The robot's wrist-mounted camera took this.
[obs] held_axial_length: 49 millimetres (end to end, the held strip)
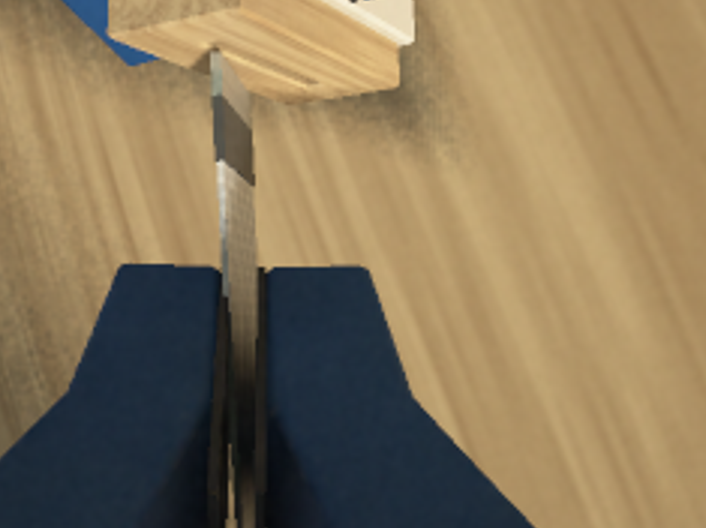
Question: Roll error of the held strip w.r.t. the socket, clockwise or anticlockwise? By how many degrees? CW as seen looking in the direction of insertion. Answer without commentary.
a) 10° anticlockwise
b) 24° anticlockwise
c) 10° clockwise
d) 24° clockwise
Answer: d
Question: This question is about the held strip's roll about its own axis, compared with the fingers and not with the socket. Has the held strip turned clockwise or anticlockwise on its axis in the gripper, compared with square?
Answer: anticlockwise
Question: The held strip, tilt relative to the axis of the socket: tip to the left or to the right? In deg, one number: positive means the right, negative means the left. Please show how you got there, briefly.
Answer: Tip at (232, 75)
30 mm back along its center line: (247, 381)
If it were straight, that would be at (235, 382)
The difference has a component of 12.2 px to the right
At about 10.81 px/mm, that's 12.2 / 10.81 = 1.1 mm
Its rear end leans asin(1.1 / 30) = 2° that way, so its tip points to the left
So: -2
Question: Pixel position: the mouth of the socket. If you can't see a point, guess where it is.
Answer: (267, 66)
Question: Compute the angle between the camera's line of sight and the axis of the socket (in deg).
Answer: 74°
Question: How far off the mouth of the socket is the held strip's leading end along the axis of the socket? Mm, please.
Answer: 0.4 mm
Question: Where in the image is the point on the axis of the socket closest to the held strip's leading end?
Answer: (267, 70)
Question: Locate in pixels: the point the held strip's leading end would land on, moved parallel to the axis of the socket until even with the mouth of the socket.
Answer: (232, 72)
